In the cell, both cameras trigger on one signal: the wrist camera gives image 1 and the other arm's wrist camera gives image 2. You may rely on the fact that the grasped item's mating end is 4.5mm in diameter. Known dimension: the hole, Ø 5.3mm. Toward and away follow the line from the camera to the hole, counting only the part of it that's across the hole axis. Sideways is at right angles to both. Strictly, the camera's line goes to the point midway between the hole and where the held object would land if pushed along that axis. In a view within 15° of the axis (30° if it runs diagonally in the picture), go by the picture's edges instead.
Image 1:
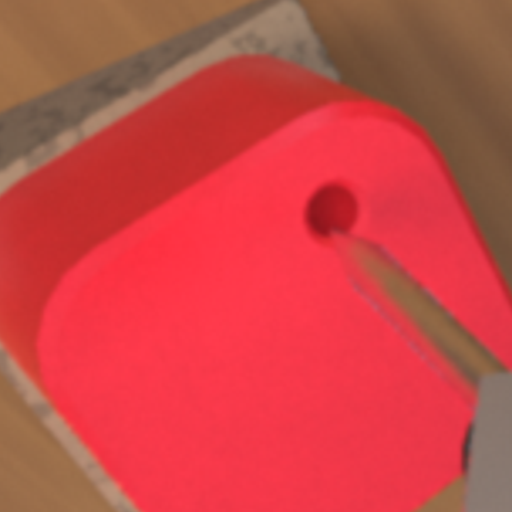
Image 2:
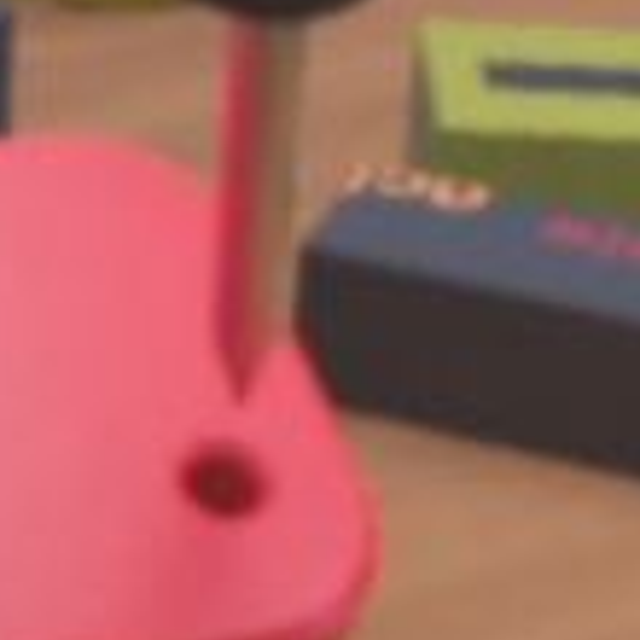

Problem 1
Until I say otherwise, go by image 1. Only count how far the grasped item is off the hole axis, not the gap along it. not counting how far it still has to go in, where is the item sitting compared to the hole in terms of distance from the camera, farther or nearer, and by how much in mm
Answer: nearer, 1.7 mm
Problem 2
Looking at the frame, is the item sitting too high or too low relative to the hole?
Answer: Too low
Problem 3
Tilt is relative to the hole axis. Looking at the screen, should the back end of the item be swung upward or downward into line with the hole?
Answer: upward
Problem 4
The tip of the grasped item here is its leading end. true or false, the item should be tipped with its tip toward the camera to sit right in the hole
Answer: false
